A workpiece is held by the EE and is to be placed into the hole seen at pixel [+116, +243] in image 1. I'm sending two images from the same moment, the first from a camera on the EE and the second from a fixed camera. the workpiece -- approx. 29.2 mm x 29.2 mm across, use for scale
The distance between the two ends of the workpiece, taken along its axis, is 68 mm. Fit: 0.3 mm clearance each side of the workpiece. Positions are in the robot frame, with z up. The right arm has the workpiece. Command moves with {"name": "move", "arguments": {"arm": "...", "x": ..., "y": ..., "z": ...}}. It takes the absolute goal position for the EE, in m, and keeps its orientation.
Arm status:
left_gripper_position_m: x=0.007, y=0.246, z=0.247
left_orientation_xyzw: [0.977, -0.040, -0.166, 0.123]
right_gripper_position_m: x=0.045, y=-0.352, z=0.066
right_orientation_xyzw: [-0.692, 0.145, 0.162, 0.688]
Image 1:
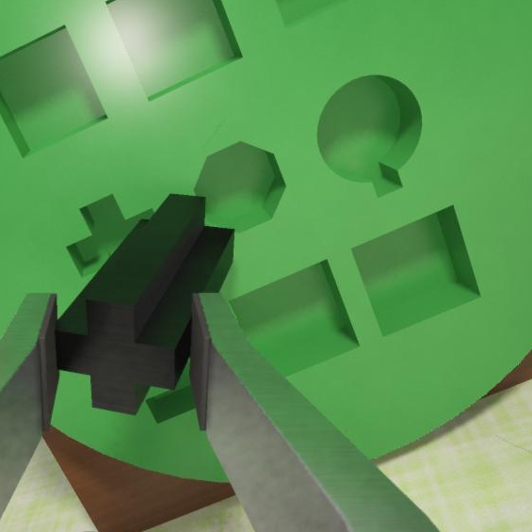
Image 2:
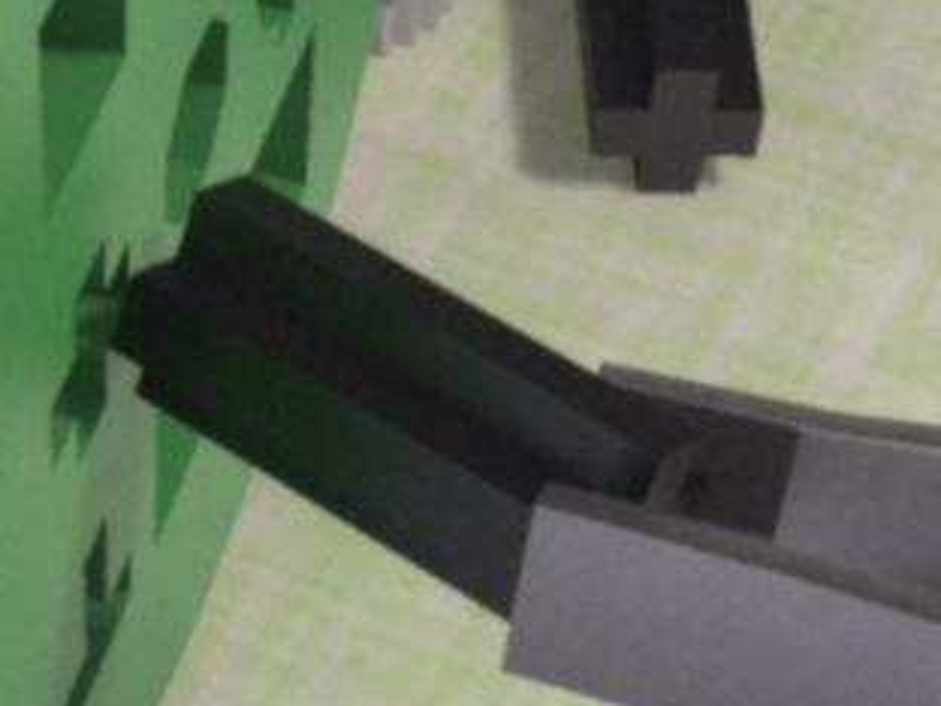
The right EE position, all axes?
x=0.045, y=-0.352, z=0.066
